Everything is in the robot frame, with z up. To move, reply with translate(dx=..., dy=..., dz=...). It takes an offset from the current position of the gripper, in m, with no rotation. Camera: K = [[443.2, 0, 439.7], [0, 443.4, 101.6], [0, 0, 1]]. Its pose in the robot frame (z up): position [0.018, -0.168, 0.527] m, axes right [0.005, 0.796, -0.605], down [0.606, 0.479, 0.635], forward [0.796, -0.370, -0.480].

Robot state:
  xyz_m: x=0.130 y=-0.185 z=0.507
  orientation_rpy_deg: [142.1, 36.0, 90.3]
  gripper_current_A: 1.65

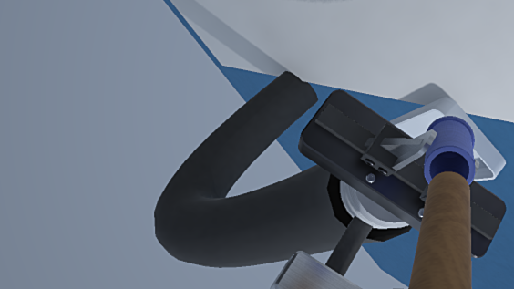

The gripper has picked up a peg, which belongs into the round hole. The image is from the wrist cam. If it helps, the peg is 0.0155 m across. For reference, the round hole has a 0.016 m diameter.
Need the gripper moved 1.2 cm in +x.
translate(dx=0.012, dy=0.000, dz=0.000)
